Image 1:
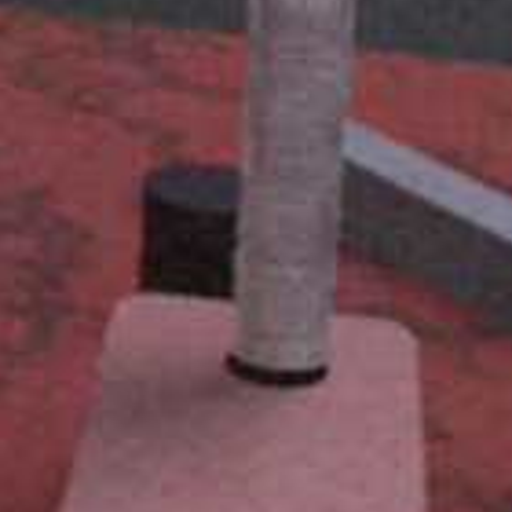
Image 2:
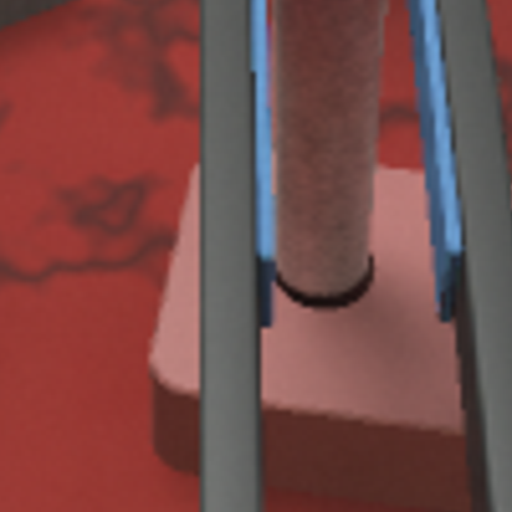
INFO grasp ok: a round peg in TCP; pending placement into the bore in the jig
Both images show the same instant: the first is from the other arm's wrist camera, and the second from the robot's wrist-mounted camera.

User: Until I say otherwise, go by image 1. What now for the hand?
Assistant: Tilt the round peg's top 2° toward the camera, pivoting on its tip. Then guide it straight in.
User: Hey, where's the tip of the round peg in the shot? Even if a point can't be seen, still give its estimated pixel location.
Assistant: (280, 351)
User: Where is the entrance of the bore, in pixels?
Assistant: (276, 366)
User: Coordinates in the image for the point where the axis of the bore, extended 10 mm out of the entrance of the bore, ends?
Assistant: (283, 275)
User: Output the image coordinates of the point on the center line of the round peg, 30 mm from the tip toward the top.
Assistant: (298, 56)
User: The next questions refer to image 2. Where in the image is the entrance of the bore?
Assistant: (323, 267)
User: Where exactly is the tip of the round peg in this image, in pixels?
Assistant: (322, 256)
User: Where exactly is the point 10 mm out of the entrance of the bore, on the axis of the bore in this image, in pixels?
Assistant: (329, 211)
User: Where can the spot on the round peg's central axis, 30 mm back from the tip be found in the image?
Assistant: (328, 73)
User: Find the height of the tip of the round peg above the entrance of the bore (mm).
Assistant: 1.6 mm
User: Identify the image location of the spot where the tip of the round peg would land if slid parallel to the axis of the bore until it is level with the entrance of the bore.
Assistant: (321, 265)
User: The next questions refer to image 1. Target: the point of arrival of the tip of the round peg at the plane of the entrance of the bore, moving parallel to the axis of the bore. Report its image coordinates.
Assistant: (279, 365)
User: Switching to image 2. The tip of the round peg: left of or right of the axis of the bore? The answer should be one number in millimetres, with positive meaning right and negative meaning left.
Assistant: -0.3
